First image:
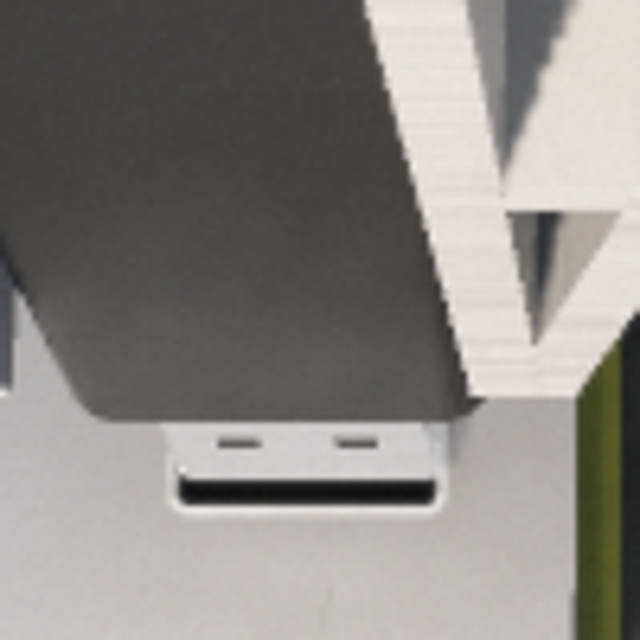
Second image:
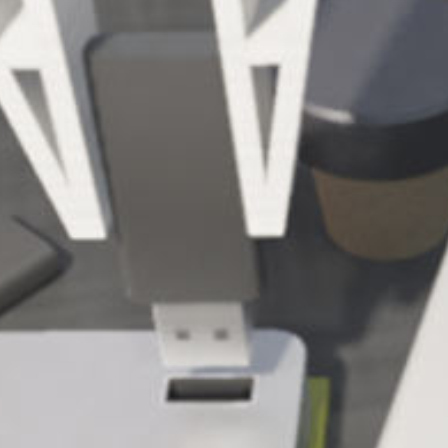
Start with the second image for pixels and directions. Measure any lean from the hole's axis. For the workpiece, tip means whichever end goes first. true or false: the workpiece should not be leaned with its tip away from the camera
false

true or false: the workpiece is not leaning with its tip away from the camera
true

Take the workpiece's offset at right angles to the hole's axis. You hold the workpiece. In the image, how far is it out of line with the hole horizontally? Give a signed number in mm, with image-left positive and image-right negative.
-1 mm

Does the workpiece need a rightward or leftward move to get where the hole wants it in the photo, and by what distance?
Leftward, 1 mm

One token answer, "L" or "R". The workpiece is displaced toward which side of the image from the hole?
R
